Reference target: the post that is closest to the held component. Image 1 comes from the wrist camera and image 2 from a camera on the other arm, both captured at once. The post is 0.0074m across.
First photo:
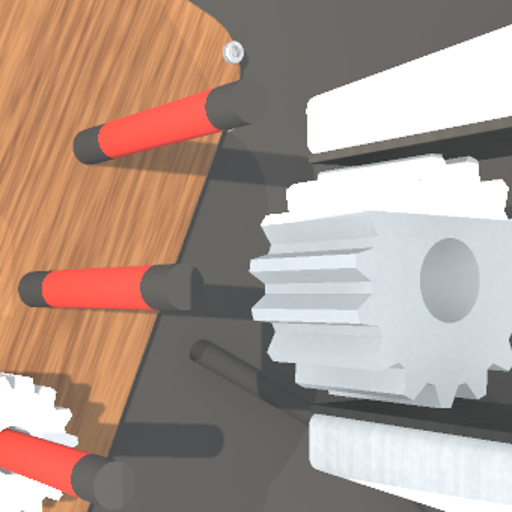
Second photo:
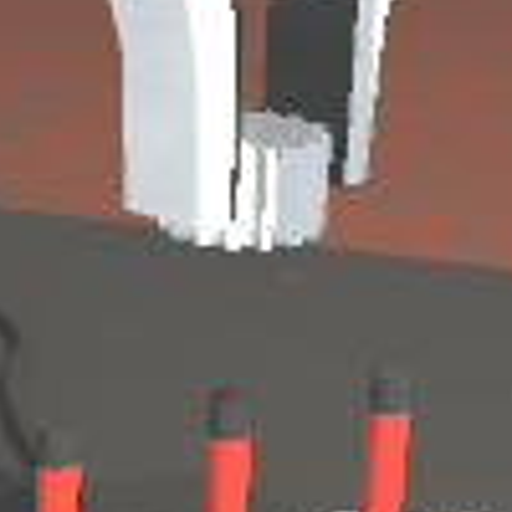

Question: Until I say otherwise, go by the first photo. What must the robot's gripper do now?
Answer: It's lined up and straight, so slide it straight on.

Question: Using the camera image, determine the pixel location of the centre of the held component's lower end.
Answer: (337, 282)

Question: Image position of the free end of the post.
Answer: (184, 286)

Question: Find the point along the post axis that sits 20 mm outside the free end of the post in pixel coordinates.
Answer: (275, 285)

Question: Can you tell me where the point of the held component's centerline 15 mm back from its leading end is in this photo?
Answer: (442, 280)

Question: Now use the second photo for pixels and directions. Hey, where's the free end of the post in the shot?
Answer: (230, 397)

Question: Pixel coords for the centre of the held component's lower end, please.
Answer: (240, 224)

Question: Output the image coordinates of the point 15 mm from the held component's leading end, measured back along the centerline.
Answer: (245, 135)

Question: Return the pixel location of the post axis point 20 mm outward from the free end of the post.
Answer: (235, 289)

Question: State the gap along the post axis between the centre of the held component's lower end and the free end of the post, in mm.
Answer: 32 mm

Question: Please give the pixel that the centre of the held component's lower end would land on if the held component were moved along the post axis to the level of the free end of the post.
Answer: (232, 398)

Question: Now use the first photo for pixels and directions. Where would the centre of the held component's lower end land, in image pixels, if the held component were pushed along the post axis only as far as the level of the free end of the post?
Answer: (182, 285)

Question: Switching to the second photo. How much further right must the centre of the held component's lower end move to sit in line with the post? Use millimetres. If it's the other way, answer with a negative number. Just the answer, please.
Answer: 0
